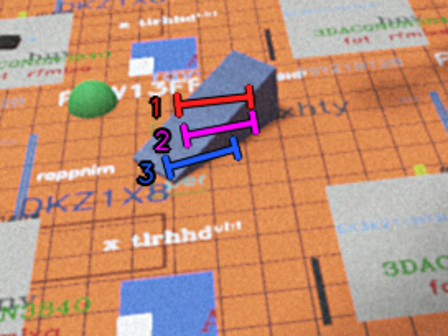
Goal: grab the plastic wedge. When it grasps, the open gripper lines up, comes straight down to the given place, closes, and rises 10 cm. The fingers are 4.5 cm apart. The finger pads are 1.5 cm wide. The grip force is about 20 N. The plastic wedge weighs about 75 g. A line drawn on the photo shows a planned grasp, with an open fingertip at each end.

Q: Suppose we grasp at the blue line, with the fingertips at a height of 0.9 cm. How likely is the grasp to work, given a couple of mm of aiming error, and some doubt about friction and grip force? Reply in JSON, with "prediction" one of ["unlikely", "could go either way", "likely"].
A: {"prediction": "unlikely"}
